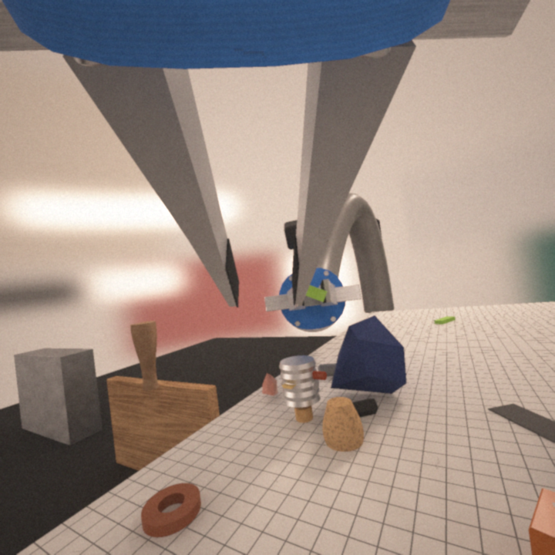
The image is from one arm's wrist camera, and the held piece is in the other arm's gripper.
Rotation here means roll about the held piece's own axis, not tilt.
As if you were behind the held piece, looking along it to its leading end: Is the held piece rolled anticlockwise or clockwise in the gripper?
anticlockwise

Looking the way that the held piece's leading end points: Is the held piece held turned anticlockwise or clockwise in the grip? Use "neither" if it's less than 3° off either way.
anticlockwise
